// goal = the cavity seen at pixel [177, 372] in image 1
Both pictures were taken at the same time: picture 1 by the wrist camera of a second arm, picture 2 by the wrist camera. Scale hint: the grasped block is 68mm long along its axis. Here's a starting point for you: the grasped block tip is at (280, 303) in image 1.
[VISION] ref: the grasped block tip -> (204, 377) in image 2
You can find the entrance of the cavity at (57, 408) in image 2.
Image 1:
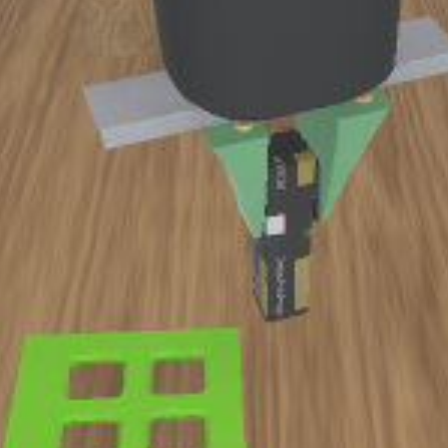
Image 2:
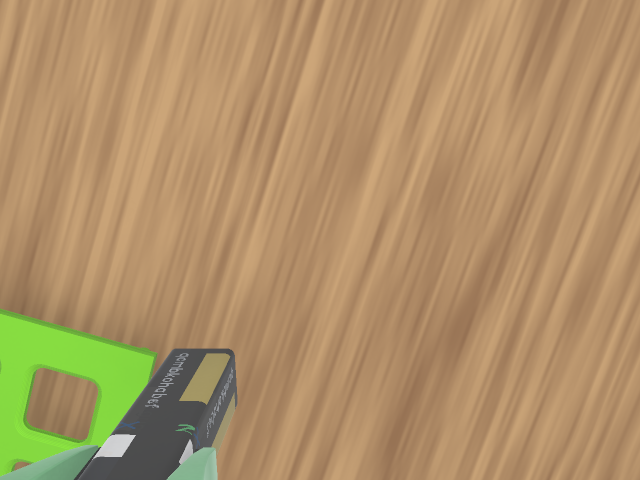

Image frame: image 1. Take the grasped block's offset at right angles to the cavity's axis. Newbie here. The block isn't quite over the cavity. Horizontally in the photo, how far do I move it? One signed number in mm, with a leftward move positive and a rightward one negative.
+37.8 mm
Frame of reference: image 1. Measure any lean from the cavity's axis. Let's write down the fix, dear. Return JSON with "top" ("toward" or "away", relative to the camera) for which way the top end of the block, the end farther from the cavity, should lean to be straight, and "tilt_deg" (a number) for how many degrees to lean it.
{"top": "away", "tilt_deg": 5}
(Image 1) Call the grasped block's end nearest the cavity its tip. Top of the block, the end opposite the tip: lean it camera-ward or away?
Away
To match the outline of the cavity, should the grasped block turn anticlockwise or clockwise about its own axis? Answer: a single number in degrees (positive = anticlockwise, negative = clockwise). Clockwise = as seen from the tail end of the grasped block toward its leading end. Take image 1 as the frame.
-17
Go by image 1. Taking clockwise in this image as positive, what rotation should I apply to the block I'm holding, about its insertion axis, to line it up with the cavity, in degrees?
+17°
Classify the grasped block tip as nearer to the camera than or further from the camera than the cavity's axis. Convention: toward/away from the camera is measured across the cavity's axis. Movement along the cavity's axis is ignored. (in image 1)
Further
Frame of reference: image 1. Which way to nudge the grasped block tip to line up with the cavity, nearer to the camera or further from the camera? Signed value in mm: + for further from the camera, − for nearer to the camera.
-22.9
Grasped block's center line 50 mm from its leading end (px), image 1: (281, 195)
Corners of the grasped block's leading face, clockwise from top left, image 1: (253, 294), (292, 283), (307, 312), (267, 323)
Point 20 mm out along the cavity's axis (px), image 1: (172, 330)
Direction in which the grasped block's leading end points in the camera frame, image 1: [-0.06, 0.60, 0.80]
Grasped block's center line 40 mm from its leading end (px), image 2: (155, 467)
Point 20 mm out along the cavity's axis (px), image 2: (21, 440)
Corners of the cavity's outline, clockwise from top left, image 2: (32, 367), (98, 385), (83, 448), (18, 429)
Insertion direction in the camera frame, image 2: [0.04, -0.14, 0.99]
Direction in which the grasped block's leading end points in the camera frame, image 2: [0.06, -0.23, 0.97]
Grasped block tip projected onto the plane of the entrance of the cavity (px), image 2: (211, 365)
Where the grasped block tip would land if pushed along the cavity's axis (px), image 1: (280, 322)
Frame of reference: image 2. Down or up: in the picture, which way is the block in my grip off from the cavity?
up
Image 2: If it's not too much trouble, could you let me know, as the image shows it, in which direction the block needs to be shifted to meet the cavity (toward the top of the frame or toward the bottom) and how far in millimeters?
Toward the bottom of the frame, 12.4 mm
